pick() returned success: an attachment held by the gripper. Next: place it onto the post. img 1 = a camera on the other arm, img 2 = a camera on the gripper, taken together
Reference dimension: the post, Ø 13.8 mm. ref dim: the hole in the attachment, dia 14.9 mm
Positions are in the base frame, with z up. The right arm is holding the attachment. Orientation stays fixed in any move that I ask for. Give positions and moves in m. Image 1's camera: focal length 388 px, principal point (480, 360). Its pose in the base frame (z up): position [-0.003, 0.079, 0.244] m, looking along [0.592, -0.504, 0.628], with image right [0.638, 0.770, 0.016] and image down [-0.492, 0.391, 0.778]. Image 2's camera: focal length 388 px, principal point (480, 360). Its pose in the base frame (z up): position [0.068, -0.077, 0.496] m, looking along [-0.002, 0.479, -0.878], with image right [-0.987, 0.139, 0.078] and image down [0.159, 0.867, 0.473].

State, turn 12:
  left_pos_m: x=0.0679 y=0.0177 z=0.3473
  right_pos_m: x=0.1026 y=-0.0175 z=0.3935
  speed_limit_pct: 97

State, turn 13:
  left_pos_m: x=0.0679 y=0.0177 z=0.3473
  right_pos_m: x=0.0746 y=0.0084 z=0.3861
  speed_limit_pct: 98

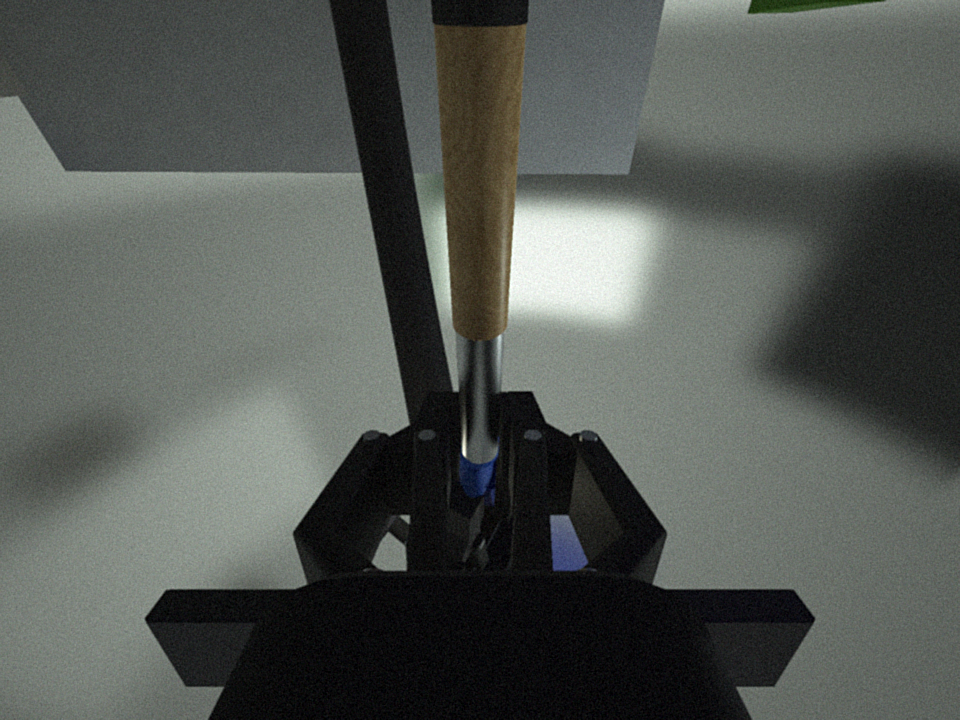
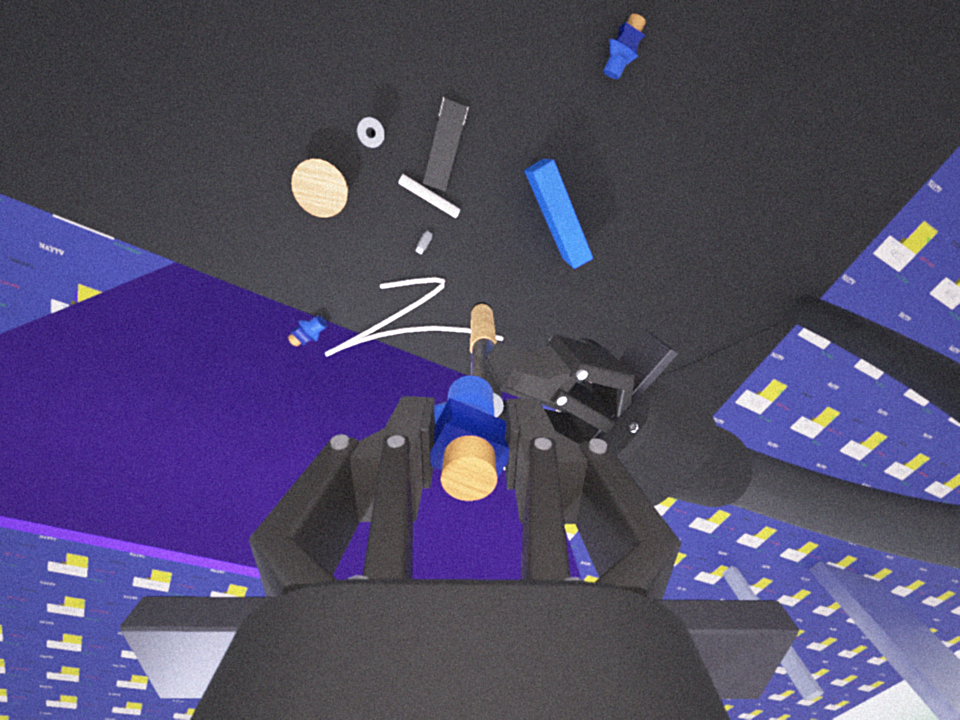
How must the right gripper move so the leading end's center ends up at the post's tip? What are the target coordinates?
x=0.0688 y=0.0150 z=0.3863
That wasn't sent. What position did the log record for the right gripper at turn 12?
x=0.1026 y=-0.0175 z=0.3935
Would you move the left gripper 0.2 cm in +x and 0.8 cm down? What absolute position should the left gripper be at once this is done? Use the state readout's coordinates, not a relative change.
x=0.0699 y=0.0177 z=0.3393
